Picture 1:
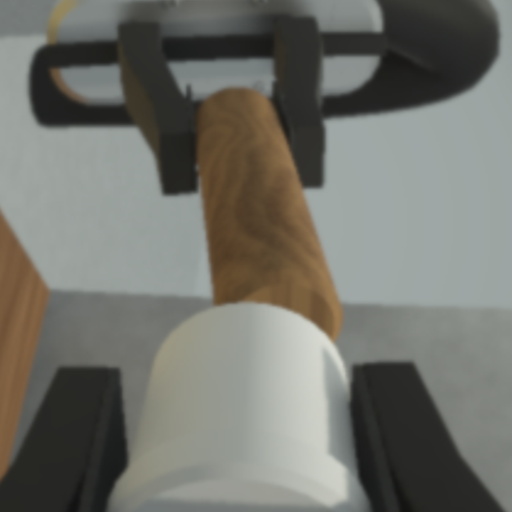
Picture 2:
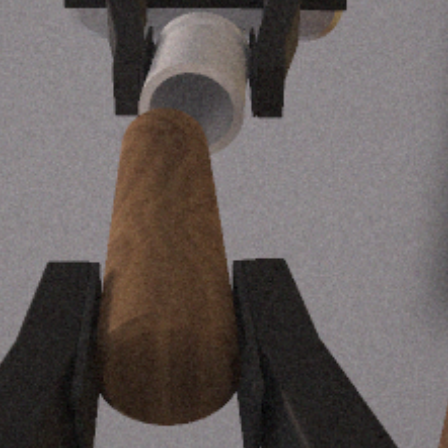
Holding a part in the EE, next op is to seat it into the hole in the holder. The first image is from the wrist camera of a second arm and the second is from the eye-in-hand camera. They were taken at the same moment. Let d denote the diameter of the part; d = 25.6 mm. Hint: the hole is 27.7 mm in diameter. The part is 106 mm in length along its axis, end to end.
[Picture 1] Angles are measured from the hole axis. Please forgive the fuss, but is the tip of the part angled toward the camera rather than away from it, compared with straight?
No

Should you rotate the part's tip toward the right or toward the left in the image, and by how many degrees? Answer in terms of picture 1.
Toward the left, 8°

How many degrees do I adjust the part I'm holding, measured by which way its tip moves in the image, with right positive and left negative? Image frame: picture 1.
-8°

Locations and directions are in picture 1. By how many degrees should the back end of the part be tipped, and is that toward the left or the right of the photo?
8°, toward the right.

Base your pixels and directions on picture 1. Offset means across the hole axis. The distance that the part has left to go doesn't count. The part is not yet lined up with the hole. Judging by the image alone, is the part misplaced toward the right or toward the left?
Toward the right
